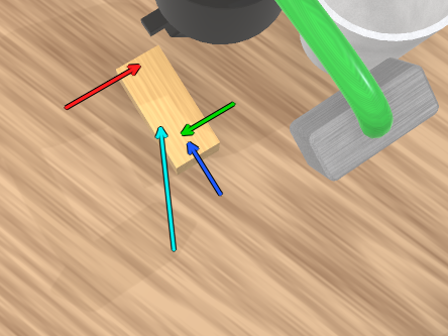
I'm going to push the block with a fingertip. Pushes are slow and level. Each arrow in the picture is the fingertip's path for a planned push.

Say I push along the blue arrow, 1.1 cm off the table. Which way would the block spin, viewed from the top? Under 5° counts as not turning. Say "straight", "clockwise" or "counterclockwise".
straight
